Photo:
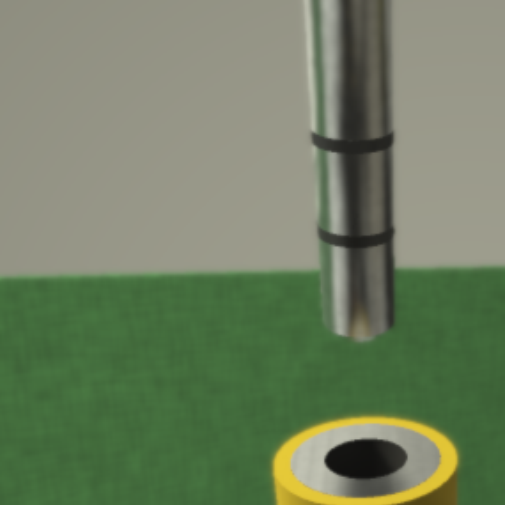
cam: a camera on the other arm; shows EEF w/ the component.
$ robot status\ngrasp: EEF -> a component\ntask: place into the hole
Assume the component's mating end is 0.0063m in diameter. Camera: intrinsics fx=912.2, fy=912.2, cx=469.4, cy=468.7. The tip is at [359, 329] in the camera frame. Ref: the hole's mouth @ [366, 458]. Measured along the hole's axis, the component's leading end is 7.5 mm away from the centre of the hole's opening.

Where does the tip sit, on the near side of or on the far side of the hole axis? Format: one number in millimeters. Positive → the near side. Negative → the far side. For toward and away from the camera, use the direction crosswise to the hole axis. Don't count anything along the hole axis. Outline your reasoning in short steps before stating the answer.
Tip at [359, 329], hole at [366, 458]
Gap along the axis ≈ 7.5 mm
Pushed straight in, it lands at [363, 405]
Its miss has a component of 53.0 px to the far side
Scale that way ≈ 5.26 px/mm
Offset = 53.0 / 5.26 = 10.1 mm
Answer: -10.1
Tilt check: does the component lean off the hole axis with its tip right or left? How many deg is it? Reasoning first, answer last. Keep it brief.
Tip at [359, 329]
20 mm back along its center line: [351, 94]
If it were straight, that would be at [346, 87]
The difference has a component of 4.6 px right
At about 13.1 px/mm, that's 4.6 / 13.1 = 0.4 mm
Its back end leans asin(0.4 / 20) = 1° that way, so its tip points left
Answer: left, 1°
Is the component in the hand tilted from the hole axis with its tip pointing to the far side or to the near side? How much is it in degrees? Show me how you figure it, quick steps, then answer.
If it were straight, the component would be seen about 69° from end-on
It's seen about 62° from end-on
Its back end leans 69 - 62 = 7° to the near side, so its tip points to the far side
Answer: far side, 7°
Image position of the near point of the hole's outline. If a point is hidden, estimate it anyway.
[367, 479]
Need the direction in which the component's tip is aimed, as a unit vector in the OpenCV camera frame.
[-0.04, 0.80, 0.60]
